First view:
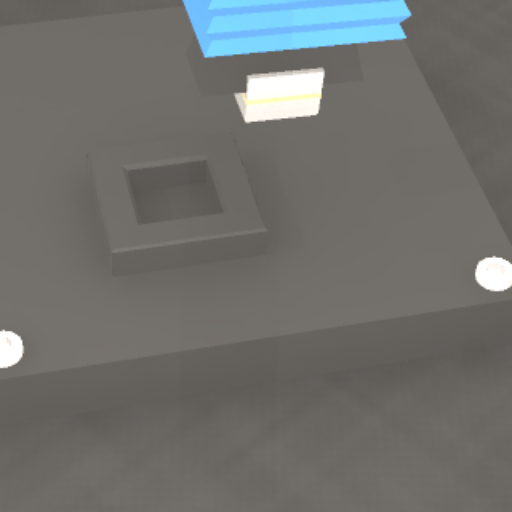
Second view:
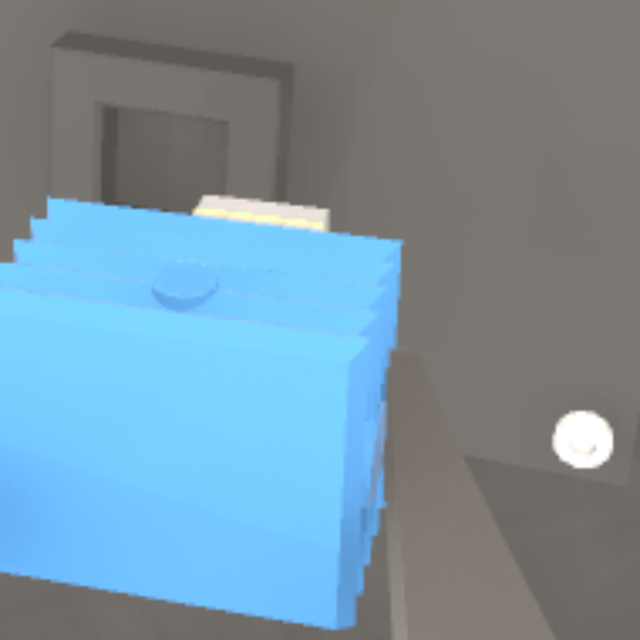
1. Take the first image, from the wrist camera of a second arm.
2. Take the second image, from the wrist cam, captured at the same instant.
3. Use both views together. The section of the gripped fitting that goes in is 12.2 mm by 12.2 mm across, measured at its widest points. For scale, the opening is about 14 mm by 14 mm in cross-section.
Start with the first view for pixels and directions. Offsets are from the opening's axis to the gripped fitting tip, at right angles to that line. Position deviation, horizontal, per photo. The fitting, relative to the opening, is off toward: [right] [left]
Right

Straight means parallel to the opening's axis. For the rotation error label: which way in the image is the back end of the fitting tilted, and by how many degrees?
Right, 3°

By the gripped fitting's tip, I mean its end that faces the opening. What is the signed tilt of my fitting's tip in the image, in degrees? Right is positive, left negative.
-3°

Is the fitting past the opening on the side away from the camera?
Yes

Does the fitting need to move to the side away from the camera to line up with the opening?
No
